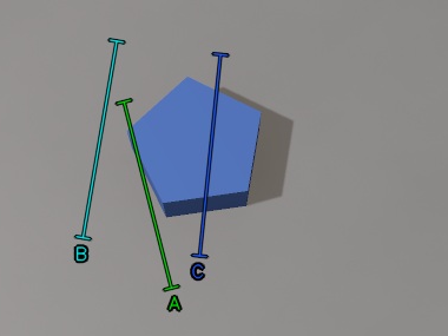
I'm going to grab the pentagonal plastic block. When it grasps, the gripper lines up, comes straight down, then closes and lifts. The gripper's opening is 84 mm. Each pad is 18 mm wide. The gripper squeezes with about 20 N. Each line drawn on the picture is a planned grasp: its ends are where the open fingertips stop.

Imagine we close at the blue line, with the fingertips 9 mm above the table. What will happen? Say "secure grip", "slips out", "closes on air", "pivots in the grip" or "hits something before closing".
secure grip
